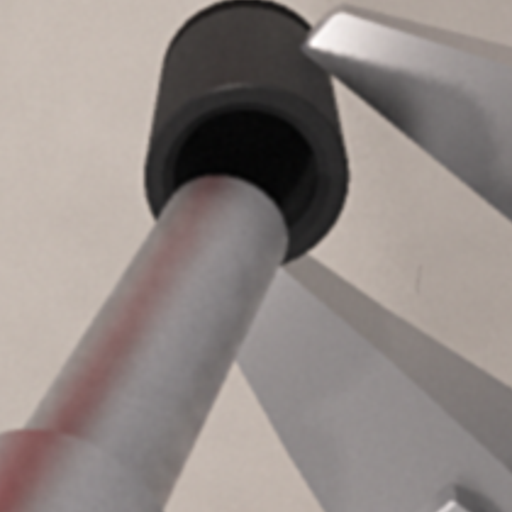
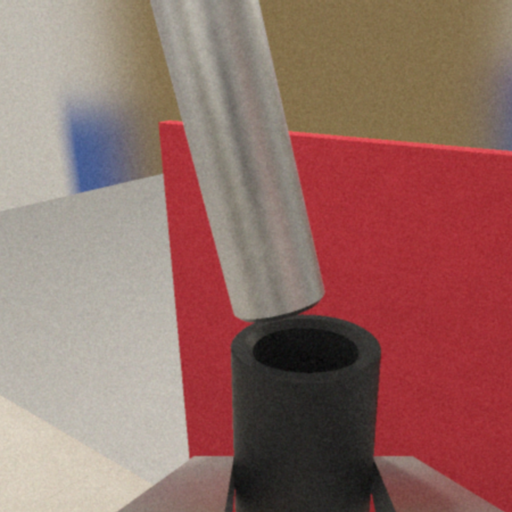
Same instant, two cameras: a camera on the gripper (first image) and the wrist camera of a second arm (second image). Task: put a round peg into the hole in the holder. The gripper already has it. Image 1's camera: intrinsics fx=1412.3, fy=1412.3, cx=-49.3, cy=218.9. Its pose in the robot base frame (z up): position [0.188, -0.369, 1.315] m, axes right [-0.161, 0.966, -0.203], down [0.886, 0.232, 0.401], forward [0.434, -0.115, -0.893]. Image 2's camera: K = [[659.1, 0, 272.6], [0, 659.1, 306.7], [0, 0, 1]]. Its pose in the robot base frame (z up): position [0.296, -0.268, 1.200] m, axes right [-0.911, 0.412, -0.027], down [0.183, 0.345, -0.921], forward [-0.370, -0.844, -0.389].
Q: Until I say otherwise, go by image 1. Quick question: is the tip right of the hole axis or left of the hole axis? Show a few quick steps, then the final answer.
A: Tip at (226, 228), hole at (245, 180)
Gap along the axis ≈ 6.5 mm
Pushed straight in, it lands at (227, 207)
Its miss has a component of 17.9 px left
Scale that way ≈ 8.38 px/mm
Offset = 17.9 / 8.38 = 2.1 mm
=> left
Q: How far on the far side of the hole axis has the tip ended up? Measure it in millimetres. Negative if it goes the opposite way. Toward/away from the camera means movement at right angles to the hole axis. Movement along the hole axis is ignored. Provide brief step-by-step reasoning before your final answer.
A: Image 1: tip at (226, 228), hole at (245, 180)
Image 2: tip at (280, 308), hole at (305, 343)
Let g be the gap along the axis, d the offset away from image 1's camera, and s the offset to the right in image 1
s ≈ -2.1 mm
In image 1 it looks 5.6 mm out along the axis: 0.36 g + 0.93 d + 0.02 s = 5.6
In image 2 it looks 5.5 mm out along the axis: 0.9 g - 0.29 d - 0.33 s = 5.5
Solving: g = 6.5 mm, d = 3.6 mm
=> 3.6
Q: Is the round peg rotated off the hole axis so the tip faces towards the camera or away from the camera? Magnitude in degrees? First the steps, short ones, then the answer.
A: Tip at (226, 228)
50 mm back along its center line: (81, 488)
If it were straight, that would be at (221, 454)
The difference has a component of 50.5 px away from the camera
At about 9.7 px/mm, that's 50.5 / 9.7 = 5.2 mm
Its tail end leans asin(5.2 / 50) = 6° that way, so its tip points towards the camera
=> towards, 6°
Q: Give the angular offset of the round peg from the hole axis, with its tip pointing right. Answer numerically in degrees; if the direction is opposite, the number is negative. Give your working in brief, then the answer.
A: Tip at (226, 228)
50 mm back along its center line: (81, 488)
If it were straight, that would be at (221, 454)
The difference has a component of 142.0 px left
At about 11.43 px/mm, that's 142.0 / 11.43 = 12.4 mm
Its tail end leans asin(12.4 / 50) = 14° that way, so its tip points right
=> 14
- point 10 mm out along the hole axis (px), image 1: (245, 212)
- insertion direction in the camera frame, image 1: [0.19, -0.38, 0.90]
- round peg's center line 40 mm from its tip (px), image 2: (215, 45)
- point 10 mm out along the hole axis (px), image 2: (306, 286)
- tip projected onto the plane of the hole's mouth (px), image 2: (280, 344)
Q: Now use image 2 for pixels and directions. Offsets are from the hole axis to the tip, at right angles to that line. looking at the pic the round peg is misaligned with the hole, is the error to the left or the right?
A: to the left
